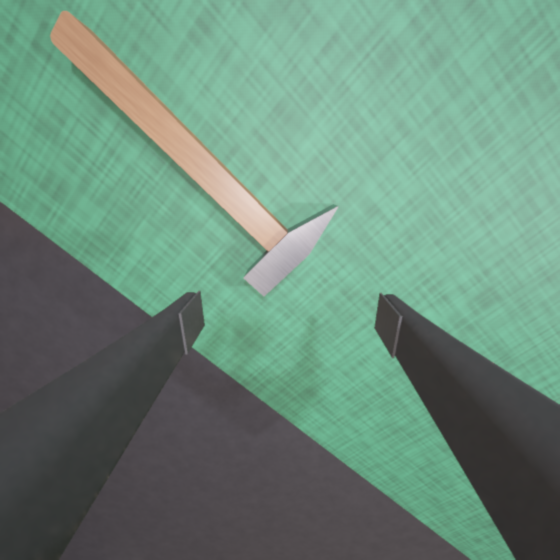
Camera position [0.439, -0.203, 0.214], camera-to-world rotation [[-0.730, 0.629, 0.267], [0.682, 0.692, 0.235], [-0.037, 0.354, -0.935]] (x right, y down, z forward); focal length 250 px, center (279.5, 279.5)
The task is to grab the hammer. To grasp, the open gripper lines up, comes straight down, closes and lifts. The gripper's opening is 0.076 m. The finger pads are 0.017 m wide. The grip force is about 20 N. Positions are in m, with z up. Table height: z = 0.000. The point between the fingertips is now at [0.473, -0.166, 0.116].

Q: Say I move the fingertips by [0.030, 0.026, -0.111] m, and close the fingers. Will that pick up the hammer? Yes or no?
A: No

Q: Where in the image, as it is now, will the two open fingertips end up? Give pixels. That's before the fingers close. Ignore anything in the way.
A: [243, 290] and [326, 291]

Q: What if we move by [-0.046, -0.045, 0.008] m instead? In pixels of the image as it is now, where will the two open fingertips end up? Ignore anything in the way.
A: [181, 140] and [421, 138]

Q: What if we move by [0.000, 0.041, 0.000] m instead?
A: [266, 364] and [427, 367]

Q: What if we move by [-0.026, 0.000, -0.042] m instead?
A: [256, 247] and [390, 247]

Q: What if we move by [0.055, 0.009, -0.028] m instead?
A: [170, 350] and [294, 352]
